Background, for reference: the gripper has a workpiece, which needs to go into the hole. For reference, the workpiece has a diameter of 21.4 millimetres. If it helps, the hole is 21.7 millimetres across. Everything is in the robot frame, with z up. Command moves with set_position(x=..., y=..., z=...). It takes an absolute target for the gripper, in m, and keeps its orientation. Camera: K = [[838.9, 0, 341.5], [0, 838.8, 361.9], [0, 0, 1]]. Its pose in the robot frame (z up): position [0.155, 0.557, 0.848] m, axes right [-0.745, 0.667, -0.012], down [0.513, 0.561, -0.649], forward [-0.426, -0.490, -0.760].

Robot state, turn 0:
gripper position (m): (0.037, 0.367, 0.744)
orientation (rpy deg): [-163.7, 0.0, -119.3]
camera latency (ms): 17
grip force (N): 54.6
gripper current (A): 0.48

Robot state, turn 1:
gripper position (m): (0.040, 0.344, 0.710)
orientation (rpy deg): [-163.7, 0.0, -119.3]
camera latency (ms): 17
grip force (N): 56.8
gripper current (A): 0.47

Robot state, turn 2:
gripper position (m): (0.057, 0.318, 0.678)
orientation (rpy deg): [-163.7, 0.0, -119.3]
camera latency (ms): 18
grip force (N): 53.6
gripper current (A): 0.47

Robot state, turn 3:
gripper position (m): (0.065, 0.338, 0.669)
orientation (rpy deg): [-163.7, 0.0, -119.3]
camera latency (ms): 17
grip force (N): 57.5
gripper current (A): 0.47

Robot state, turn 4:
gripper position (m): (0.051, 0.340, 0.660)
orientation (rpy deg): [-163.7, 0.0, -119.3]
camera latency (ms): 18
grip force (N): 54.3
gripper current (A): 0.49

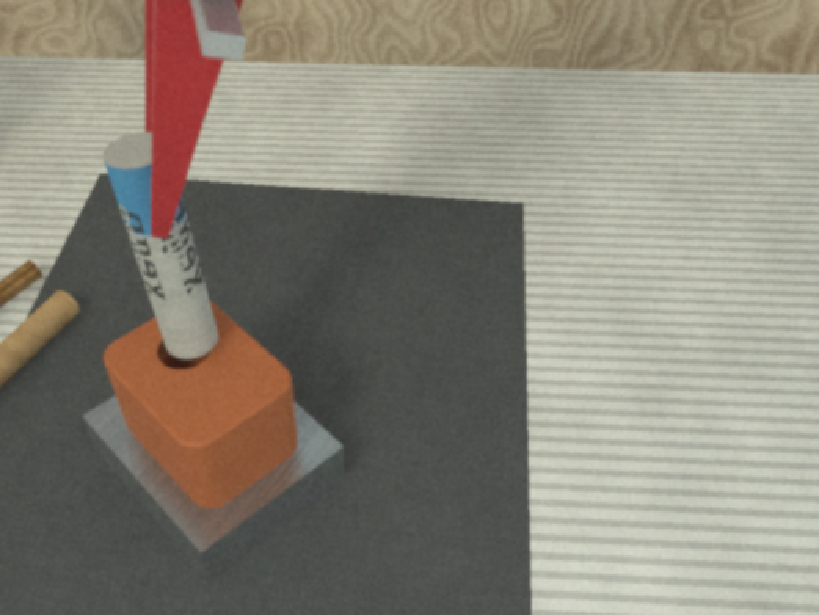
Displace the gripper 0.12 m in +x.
set_position(x=0.171, y=0.340, z=0.660)

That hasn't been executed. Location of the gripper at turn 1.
(0.040, 0.344, 0.710)
